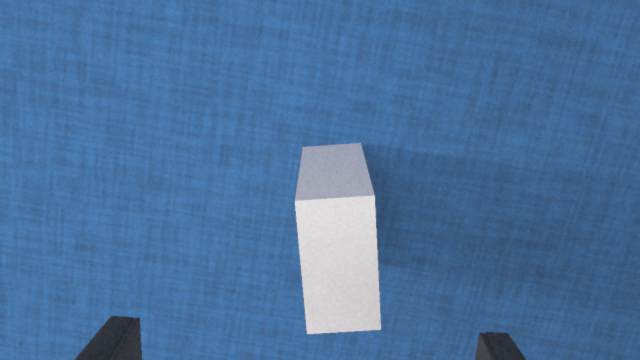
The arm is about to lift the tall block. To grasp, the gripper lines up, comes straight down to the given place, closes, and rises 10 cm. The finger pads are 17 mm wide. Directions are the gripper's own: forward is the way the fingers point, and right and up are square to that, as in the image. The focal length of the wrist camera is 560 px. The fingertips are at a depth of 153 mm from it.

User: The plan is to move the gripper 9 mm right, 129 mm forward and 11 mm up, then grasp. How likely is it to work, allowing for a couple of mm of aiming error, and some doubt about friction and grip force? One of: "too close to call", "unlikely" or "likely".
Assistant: likely

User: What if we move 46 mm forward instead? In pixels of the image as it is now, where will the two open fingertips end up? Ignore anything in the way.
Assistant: (182, 268) and (441, 279)

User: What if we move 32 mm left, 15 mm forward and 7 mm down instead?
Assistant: (51, 332) and (353, 345)

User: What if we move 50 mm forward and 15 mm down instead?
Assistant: (186, 300) and (434, 311)
